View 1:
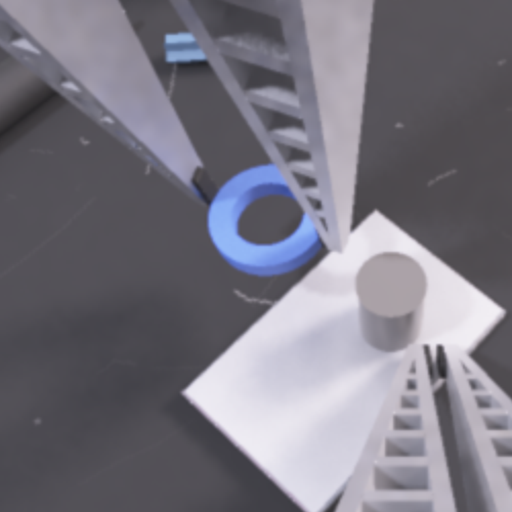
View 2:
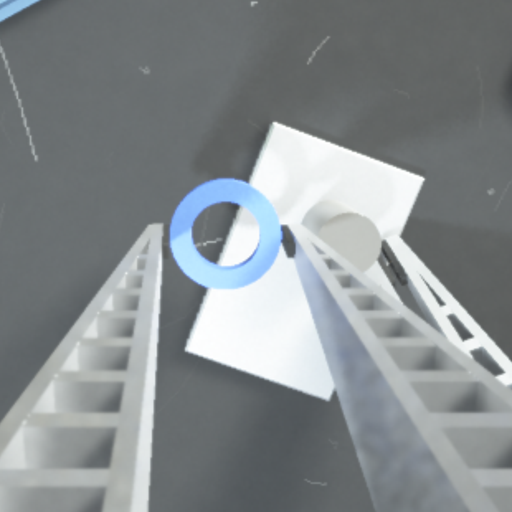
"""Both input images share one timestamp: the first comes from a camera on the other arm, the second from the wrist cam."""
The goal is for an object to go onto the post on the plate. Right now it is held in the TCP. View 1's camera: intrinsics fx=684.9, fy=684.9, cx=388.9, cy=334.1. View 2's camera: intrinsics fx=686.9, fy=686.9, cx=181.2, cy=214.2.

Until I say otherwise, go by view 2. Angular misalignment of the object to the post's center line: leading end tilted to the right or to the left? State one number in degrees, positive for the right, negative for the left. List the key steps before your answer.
Leading end at x=225, y=232
10 mm back along its center line: x=225, y=240
If it were straight, that would be at x=228, y=240
The difference has a component of 2.8 px to the left
At about 4.07 px/mm, that's 2.8 / 4.07 = 0.7 mm
Its back end leans asin(0.7 / 10) = 4° that way, so its leading end points to the right
Answer: 4
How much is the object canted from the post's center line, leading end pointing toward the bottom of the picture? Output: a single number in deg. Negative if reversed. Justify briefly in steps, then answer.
Leading end at x=225, y=232
10 mm back along its center line: x=225, y=240
If it were straight, that would be at x=228, y=240
The difference has a component of 0.1 px toward the top of the picture
At about 3.99 px/mm, that's 0.1 / 3.99 = 0.0 mm
Its back end leans asin(0.0 / 10) = 0° that way
Answer: 0
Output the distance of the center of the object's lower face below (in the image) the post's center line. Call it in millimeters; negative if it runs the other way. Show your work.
Leading end at x=225, y=232, post at x=348, y=244
Gap along the axis ≈ 1.1 mm
Pushed straight on, it lands at x=225, y=231
Its miss has a component of 13.0 px toward the top of the picture
Scale that way ≈ 3.75 px/mm
Offset = 13.0 / 3.75 = 3.5 mm
Answer: -3.5
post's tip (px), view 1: x=391, y=283
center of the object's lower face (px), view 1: x=272, y=224
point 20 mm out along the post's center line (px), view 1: x=391, y=241
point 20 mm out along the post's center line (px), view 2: x=369, y=262
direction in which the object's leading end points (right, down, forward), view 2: [0.06, -0.16, 0.99]
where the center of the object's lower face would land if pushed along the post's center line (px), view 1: x=272, y=227
